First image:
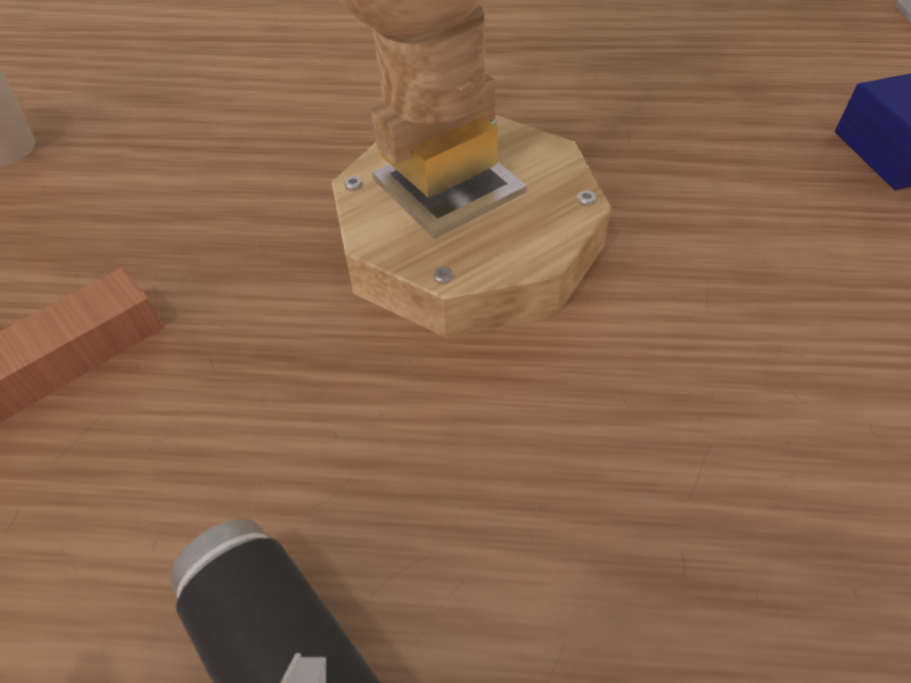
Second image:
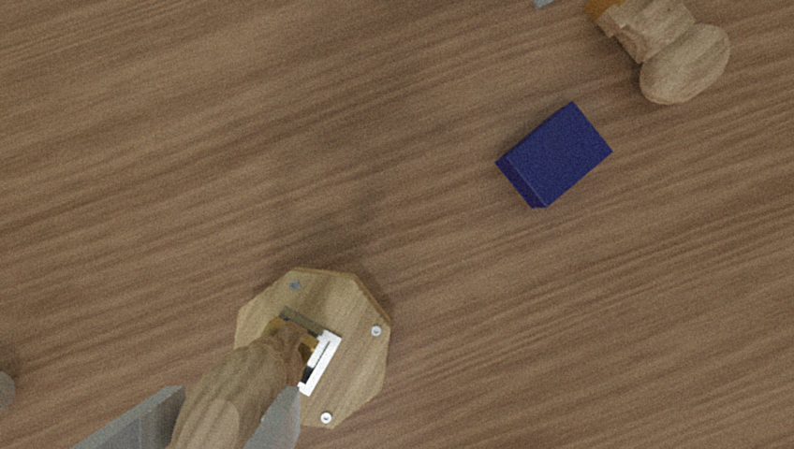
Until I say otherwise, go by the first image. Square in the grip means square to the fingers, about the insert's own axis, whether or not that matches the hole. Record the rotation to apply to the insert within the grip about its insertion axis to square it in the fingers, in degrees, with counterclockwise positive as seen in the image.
+30°

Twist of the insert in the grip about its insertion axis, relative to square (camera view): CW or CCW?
CW

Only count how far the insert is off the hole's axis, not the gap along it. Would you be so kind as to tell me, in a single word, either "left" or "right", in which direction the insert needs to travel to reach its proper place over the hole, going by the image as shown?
right

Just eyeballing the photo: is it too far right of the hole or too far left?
It's too far left.

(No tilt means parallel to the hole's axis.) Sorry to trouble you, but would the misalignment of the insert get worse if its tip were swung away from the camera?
No

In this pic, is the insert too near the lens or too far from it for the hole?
Too far
